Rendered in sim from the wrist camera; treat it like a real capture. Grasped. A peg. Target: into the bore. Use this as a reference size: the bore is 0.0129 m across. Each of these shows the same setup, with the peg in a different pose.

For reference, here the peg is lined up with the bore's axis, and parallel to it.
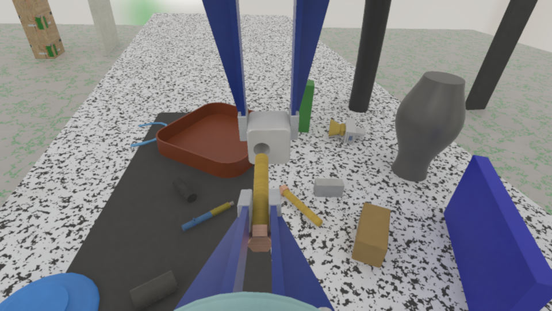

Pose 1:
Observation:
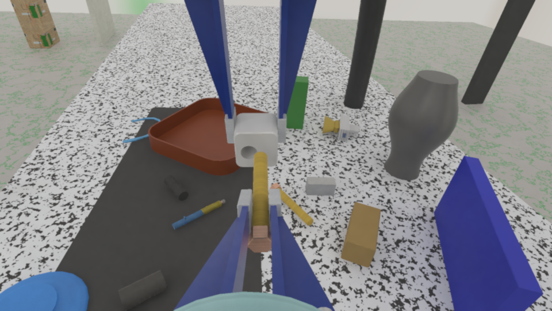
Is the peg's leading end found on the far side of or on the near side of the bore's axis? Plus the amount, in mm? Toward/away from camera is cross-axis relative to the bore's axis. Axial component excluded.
Near side, 3.6 mm
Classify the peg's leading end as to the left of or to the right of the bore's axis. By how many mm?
Right, 8.7 mm
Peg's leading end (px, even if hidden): (260, 155)
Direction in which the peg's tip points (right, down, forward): [-0.04, -0.63, 0.77]
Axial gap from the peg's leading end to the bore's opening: 7.6 mm

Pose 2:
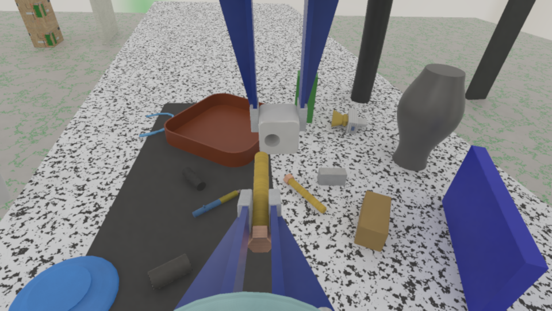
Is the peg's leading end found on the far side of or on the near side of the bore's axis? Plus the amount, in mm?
Near side, 5.1 mm
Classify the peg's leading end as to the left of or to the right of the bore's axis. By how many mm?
Left, 8.3 mm
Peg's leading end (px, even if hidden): (261, 155)
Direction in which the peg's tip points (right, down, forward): [-0.03, -0.63, 0.77]
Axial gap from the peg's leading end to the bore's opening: 25.5 mm

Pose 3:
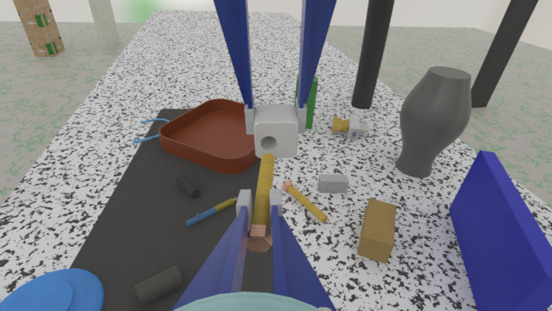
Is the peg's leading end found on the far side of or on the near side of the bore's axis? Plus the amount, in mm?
Far side, 5.4 mm
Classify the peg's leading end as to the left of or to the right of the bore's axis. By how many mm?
Left, 0.5 mm
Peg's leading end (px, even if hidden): (268, 157)
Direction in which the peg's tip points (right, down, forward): [0.06, -0.61, 0.79]
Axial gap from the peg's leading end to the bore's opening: 10.4 mm

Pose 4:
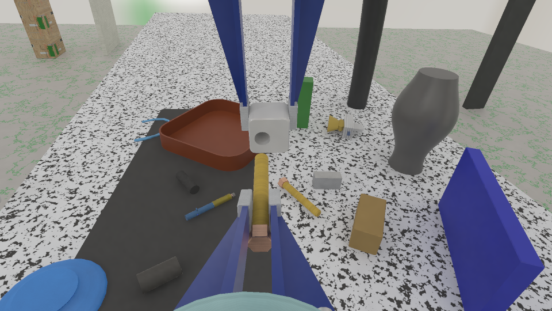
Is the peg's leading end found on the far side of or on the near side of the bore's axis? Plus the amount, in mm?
Near side, 0.4 mm
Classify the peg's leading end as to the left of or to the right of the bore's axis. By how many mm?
Left, 0.3 mm
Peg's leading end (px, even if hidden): (261, 157)
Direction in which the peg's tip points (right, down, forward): [-0.03, -0.61, 0.79]
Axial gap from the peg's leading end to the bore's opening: 25.4 mm
